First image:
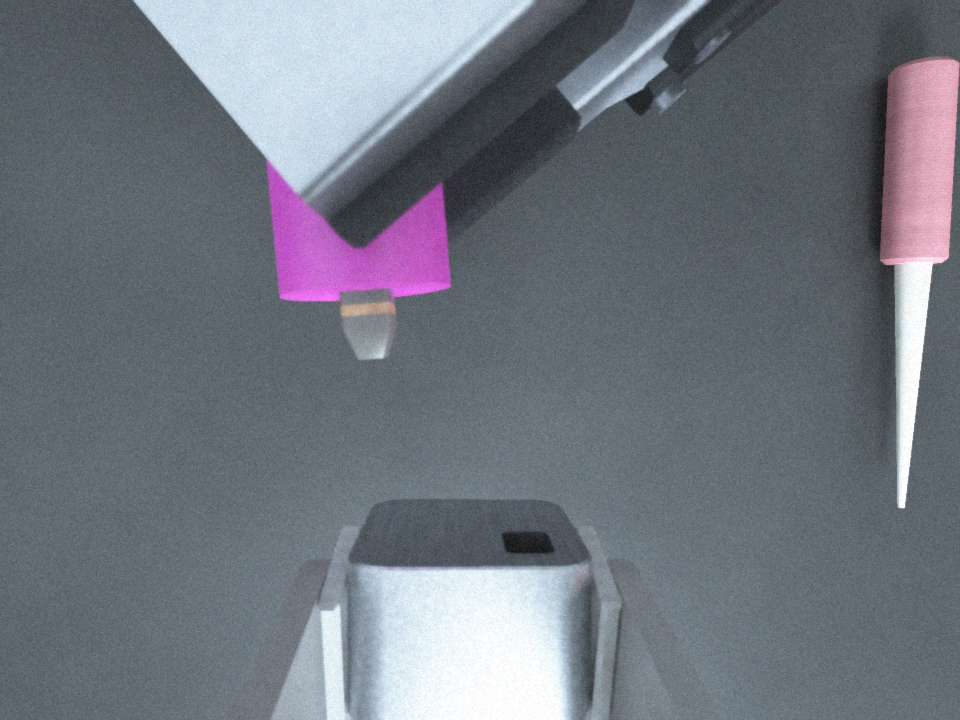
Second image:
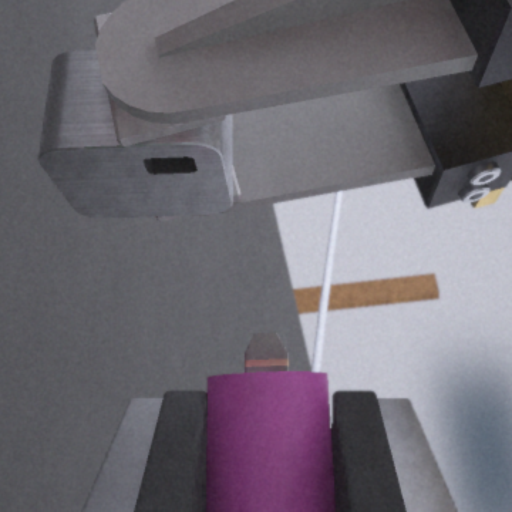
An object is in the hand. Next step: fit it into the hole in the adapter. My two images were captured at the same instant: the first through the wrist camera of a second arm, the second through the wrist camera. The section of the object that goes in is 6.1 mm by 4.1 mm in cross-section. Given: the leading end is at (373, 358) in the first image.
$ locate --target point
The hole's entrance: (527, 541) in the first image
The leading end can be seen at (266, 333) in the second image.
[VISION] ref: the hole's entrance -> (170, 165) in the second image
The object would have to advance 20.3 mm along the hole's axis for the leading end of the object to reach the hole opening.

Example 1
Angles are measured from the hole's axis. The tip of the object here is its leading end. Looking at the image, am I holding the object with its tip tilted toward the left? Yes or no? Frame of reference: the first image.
No

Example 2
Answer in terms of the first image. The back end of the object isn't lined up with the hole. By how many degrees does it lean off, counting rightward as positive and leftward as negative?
-5.5°

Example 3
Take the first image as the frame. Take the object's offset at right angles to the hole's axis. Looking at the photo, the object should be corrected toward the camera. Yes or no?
No

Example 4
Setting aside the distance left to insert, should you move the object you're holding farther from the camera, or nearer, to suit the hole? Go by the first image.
Farther
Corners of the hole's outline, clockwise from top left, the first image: (502, 532), (545, 532), (554, 552), (506, 552)
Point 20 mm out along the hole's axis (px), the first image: (530, 358)
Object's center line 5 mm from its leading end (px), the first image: (368, 301)
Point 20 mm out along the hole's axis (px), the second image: (164, 307)
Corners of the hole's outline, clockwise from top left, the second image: (142, 159), (192, 156), (197, 172), (149, 174)
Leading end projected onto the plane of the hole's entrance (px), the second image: (262, 204)
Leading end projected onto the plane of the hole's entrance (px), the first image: (372, 587)
